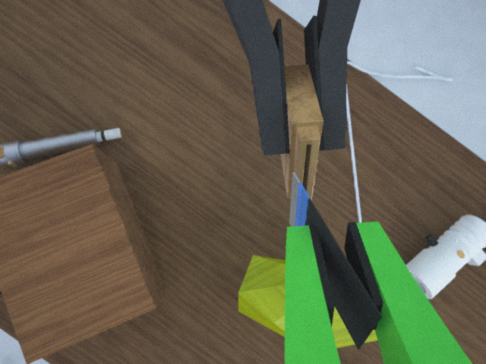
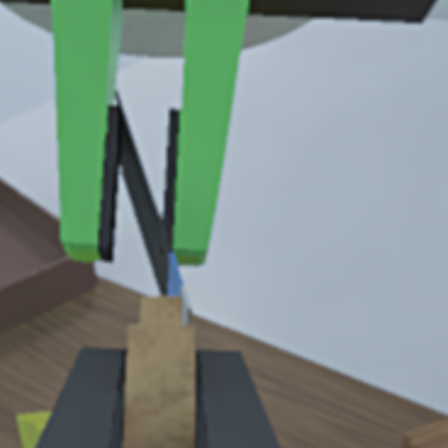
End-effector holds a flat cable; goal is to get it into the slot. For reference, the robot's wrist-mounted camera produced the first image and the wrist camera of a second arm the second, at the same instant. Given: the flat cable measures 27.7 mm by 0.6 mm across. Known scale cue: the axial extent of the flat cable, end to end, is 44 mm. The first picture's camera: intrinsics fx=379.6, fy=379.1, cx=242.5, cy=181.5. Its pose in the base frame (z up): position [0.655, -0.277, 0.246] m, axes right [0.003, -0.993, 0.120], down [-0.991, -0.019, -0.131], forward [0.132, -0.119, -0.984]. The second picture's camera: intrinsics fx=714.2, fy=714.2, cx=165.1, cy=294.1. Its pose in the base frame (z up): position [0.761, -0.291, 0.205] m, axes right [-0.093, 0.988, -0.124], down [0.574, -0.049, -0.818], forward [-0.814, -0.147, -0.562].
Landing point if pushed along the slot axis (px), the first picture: (290, 193)
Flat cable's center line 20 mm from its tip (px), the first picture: (321, 252)
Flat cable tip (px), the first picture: (291, 199)
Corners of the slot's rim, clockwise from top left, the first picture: (307, 145), (311, 144), (304, 202), (301, 203)
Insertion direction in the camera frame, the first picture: [-0.06, -0.79, 0.61]
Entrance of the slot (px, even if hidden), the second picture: (161, 337)
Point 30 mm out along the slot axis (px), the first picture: (324, 268)
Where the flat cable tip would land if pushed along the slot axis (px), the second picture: (186, 355)
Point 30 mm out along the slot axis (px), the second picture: (164, 180)

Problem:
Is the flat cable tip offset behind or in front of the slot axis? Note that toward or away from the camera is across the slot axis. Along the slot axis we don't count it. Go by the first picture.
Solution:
Behind

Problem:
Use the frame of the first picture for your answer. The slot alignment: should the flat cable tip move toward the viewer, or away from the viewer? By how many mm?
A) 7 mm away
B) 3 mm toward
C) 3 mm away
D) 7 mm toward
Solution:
D
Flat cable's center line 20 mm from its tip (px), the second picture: (154, 241)
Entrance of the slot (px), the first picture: (305, 176)

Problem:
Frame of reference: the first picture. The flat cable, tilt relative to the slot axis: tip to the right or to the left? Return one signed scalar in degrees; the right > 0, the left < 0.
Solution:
-17
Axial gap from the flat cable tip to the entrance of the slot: 3 mm
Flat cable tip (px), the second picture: (186, 340)
